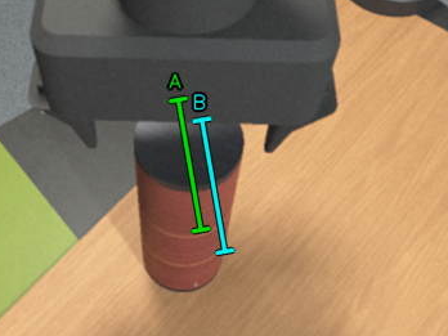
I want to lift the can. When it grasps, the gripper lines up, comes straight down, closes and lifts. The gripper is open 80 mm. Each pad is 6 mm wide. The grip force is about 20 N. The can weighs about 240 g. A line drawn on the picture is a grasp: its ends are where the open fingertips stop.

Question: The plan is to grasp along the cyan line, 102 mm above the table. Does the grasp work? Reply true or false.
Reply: true
